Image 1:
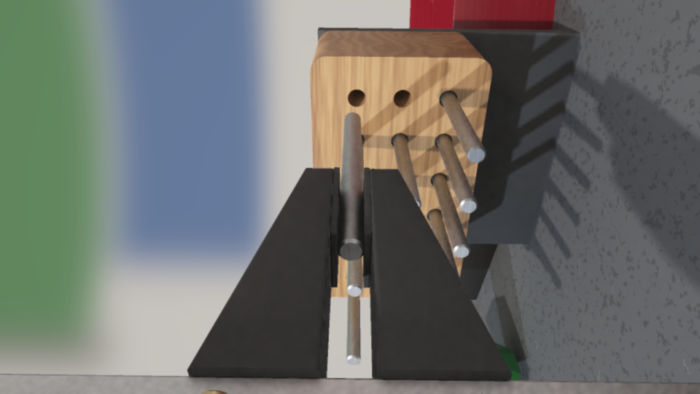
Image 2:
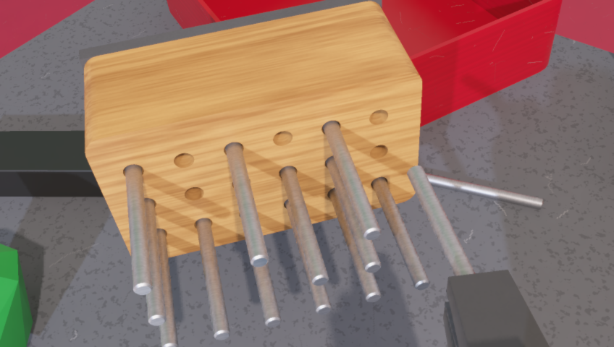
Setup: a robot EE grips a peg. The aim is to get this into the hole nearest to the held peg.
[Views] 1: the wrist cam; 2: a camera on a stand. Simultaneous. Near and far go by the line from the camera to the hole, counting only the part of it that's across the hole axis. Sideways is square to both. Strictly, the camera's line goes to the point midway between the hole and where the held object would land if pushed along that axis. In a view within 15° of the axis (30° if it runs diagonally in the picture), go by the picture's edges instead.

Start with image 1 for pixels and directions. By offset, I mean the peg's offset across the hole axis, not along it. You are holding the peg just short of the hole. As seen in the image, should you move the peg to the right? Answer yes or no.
Yes
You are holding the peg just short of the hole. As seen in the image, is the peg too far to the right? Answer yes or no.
No
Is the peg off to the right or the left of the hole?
It's off to the left.
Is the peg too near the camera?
Yes
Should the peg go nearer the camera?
No
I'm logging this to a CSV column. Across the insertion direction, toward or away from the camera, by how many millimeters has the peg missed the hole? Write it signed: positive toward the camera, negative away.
2.8
